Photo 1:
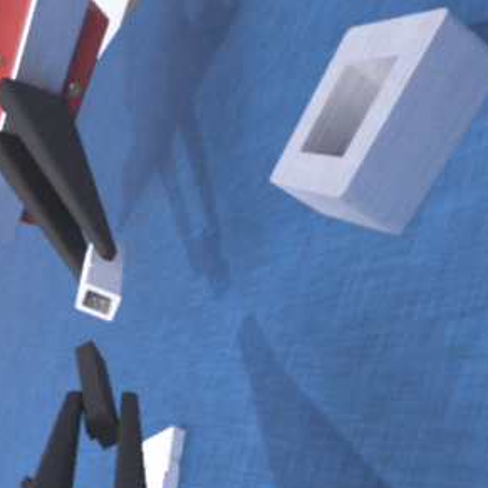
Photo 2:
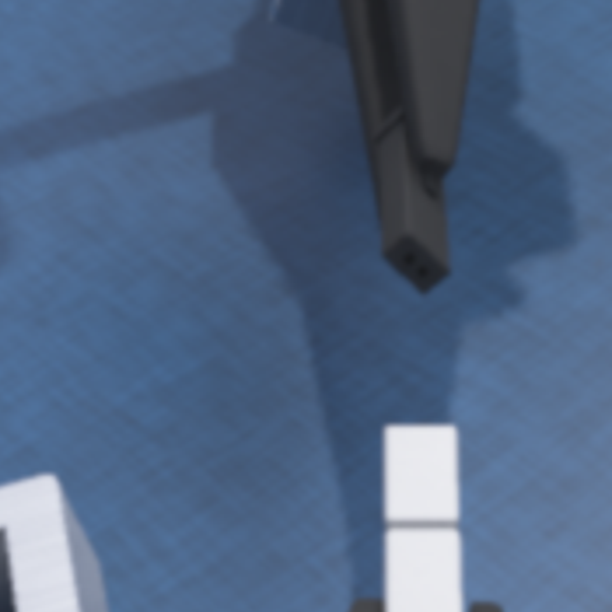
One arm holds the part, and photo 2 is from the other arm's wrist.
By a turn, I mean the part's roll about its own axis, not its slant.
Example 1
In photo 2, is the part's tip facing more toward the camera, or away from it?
Toward
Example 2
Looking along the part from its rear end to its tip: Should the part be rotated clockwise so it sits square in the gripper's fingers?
Yes
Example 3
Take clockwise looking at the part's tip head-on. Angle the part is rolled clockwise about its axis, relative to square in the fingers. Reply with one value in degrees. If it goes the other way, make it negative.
25
